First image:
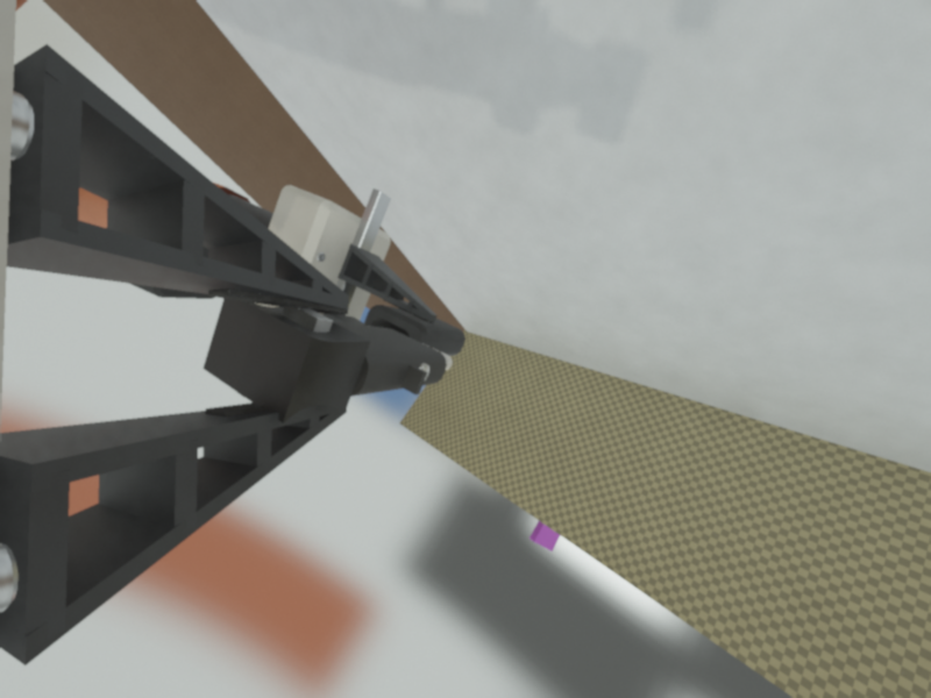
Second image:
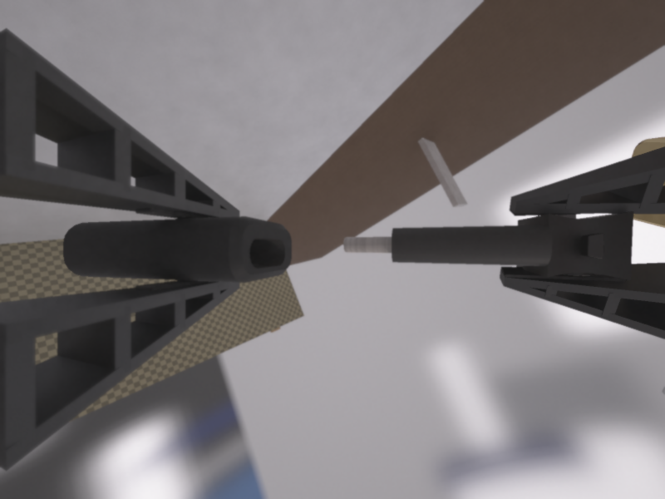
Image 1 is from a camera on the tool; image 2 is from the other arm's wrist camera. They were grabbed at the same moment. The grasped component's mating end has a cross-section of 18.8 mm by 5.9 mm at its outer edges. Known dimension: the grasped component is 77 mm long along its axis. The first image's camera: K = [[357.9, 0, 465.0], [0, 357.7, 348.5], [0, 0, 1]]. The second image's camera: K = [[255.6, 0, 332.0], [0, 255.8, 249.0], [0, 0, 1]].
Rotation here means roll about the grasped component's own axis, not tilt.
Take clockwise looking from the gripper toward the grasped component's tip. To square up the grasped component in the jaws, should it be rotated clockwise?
No
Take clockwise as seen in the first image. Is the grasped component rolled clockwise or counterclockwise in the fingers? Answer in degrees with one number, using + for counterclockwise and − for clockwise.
-22
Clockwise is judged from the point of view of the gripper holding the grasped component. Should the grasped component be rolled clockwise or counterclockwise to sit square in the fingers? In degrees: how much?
Counterclockwise, 22°
